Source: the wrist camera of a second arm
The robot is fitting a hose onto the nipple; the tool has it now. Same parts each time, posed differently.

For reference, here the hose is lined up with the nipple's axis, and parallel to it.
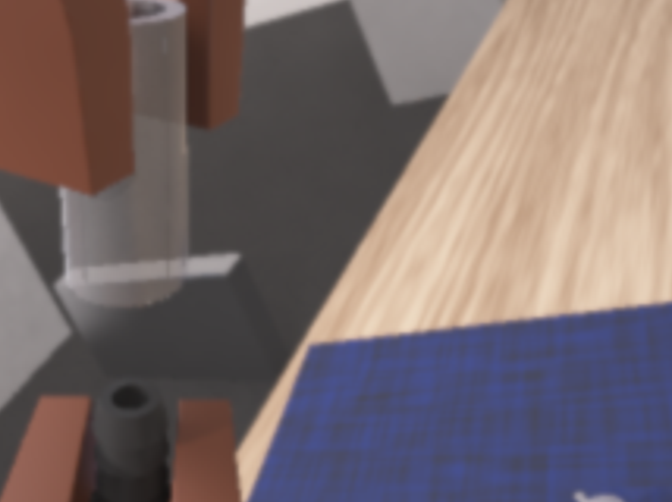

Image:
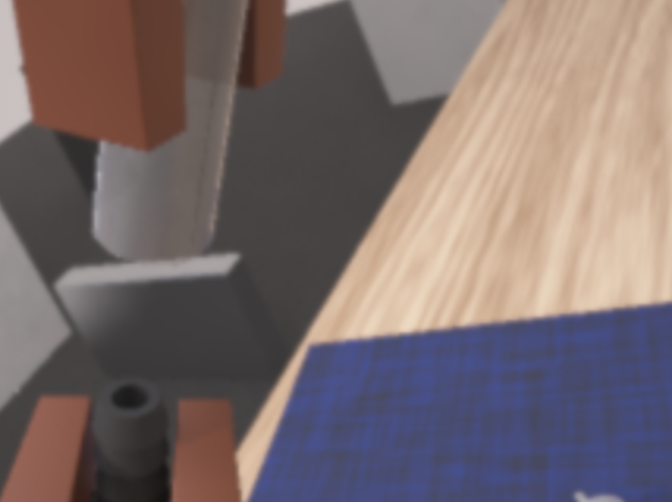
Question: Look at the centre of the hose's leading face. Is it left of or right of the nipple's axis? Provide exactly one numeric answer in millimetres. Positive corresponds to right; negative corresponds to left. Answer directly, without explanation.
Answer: 4.0
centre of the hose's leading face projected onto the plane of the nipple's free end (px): [155, 385]
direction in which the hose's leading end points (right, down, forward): [-0.13, 0.92, 0.38]
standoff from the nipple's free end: 27.9 mm

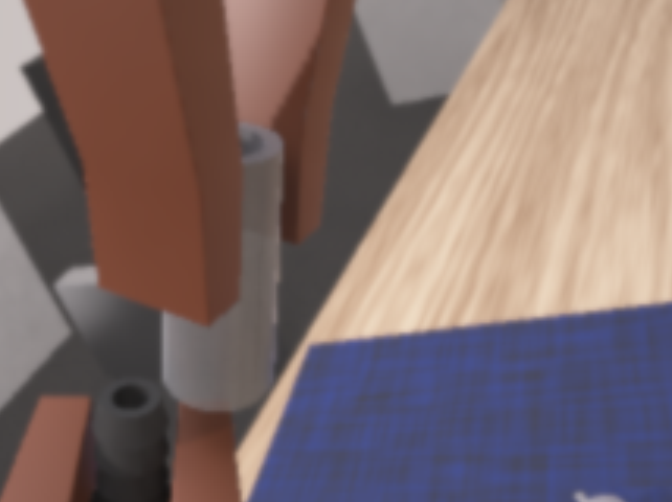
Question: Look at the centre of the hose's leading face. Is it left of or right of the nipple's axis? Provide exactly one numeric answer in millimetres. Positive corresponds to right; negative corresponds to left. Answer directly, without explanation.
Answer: 14.2
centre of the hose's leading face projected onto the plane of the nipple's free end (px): [218, 384]
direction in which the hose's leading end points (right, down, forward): [-0.01, 0.94, 0.33]
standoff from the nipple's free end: 1.8 mm

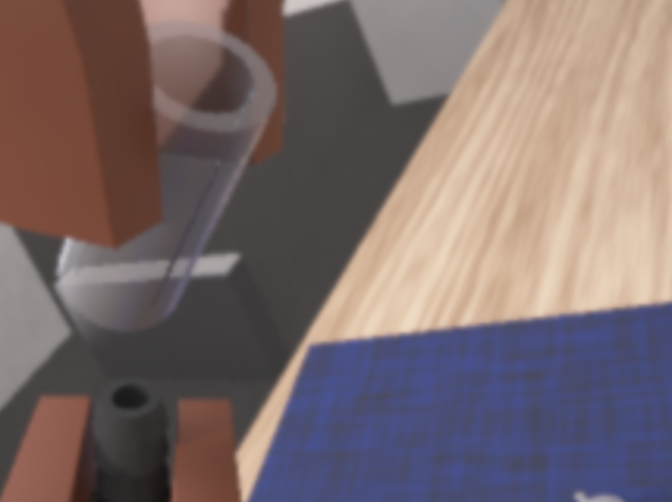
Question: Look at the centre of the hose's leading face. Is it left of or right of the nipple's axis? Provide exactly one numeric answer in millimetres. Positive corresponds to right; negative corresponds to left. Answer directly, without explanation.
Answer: -1.0
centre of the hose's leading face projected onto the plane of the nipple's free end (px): [124, 416]
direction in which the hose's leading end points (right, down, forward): [-0.30, 0.70, 0.65]
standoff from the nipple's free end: 24.6 mm

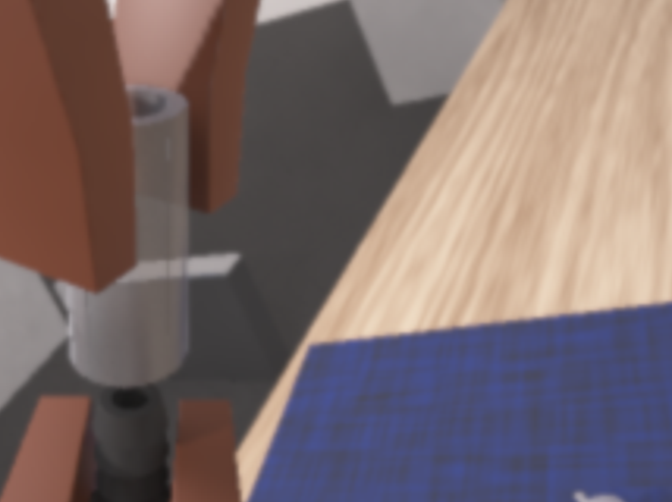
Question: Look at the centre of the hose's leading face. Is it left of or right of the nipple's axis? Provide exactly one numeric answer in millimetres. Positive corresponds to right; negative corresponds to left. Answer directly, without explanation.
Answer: 0.0
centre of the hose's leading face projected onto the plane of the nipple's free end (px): [130, 396]
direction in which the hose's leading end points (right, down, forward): [-0.01, 0.95, 0.33]
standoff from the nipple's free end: 8.6 mm

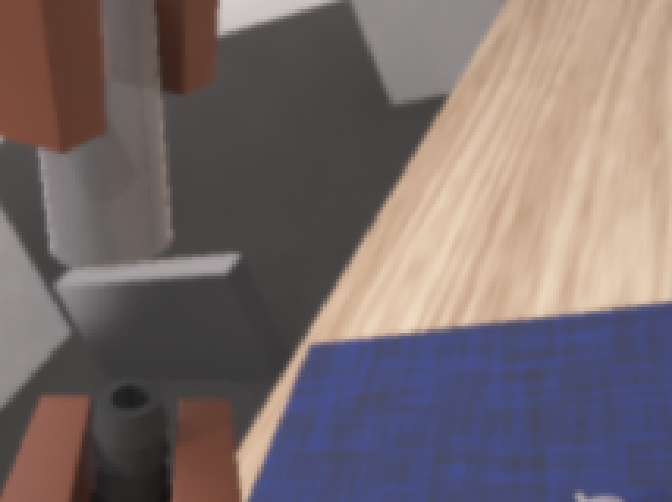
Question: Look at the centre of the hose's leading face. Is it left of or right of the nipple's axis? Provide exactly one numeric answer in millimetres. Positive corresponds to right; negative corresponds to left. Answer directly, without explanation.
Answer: -2.1
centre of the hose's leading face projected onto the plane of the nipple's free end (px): [116, 391]
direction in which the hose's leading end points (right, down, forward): [0.05, 0.95, 0.30]
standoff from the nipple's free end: 26.9 mm

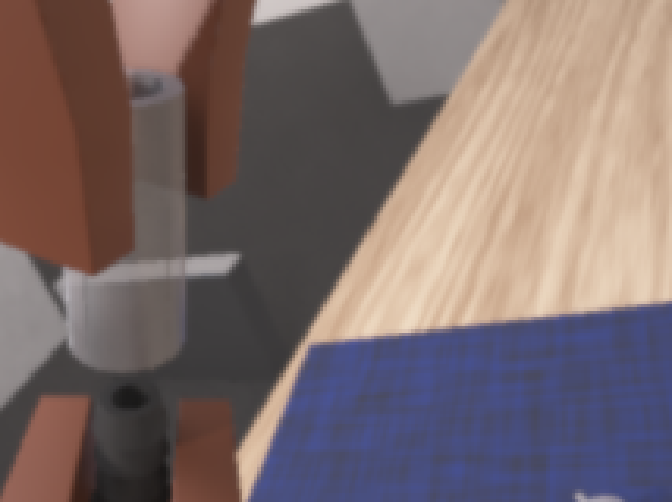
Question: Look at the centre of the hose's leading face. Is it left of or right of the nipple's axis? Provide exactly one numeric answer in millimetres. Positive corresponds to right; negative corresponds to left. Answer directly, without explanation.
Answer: -0.1
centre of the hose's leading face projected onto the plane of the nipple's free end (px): [129, 397]
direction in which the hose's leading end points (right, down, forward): [-0.01, 0.95, 0.33]
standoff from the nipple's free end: 11.2 mm

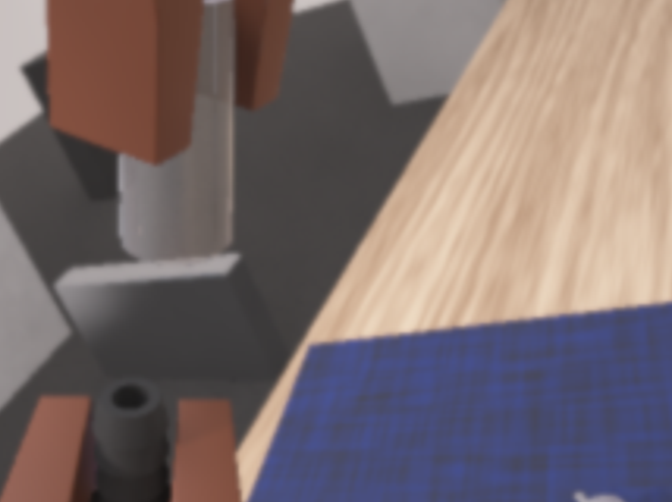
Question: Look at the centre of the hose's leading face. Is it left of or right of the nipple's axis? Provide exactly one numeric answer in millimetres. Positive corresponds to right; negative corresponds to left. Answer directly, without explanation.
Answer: 7.9
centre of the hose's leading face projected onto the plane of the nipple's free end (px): [177, 352]
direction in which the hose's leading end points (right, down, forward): [-0.01, 0.94, 0.33]
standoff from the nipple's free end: 22.2 mm
